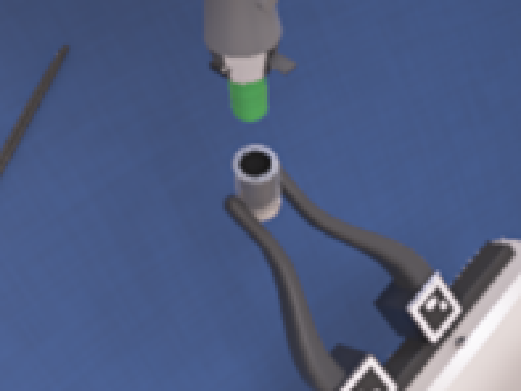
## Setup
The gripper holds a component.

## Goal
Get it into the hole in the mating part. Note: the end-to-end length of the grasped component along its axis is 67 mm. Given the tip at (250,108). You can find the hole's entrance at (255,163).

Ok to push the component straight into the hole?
Yes. It's lined up and straight, so guide it straight in.
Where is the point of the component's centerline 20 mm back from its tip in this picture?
(244,52)
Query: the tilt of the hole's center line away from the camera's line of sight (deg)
32°
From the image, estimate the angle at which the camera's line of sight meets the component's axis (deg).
36°
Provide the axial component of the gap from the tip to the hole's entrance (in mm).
24.8 mm
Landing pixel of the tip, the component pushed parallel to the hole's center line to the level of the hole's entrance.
(255,163)
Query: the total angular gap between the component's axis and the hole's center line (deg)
0°
